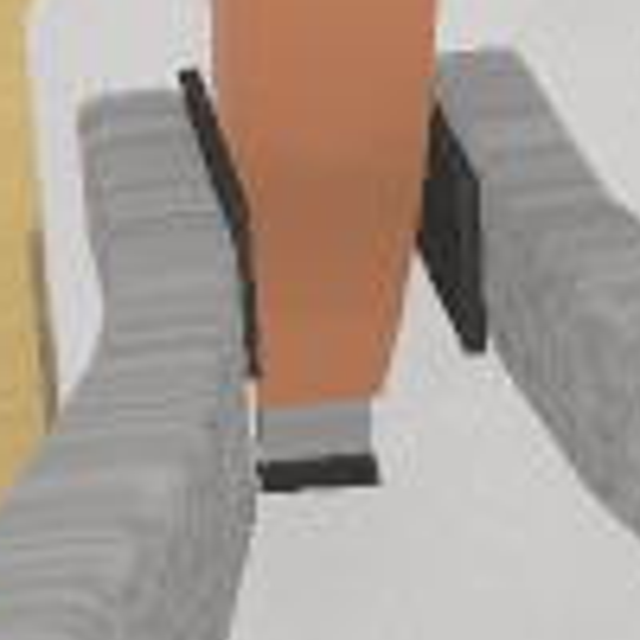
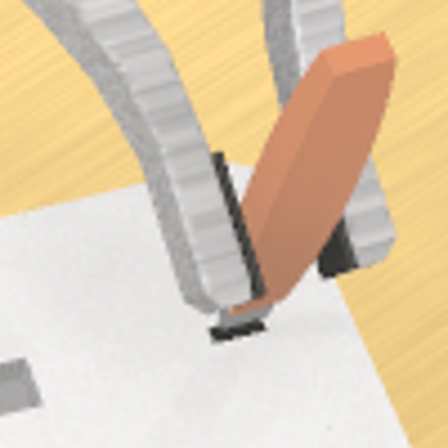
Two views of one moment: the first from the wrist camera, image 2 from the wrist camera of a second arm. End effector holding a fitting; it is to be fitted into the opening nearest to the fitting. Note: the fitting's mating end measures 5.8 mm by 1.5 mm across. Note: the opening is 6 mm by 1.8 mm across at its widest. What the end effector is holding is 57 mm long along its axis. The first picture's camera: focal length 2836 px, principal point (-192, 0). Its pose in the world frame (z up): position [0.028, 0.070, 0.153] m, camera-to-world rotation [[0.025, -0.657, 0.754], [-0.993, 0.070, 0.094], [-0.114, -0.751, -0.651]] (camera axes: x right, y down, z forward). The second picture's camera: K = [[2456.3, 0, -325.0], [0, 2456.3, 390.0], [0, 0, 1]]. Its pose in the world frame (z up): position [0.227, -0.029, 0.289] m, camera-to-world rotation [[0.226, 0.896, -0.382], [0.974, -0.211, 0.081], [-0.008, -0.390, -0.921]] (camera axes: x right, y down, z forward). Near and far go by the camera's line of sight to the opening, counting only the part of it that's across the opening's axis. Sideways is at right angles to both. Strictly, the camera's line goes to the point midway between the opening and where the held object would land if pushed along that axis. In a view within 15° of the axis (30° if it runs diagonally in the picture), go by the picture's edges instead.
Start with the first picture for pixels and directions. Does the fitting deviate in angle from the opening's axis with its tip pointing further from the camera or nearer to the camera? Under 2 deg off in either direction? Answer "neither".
nearer

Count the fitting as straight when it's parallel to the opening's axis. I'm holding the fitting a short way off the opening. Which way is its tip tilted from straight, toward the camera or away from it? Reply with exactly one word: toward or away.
toward
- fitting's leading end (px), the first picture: (313, 446)
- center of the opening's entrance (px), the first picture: (317, 472)
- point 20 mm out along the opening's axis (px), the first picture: (323, 234)
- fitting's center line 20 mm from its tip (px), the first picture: (317, 185)
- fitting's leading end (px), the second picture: (243, 317)
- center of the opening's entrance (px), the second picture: (236, 329)
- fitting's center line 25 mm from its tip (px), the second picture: (288, 214)
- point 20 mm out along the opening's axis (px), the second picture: (269, 241)
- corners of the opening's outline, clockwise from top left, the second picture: (209, 329), (258, 316), (264, 329), (214, 342)
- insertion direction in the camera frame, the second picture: [0.03, 0.45, 0.89]
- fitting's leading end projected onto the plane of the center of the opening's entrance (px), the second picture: (239, 328)
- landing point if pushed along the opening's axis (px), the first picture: (312, 474)

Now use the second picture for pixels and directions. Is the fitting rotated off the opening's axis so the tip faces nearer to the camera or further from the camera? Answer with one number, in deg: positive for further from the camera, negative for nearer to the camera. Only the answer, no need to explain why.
3
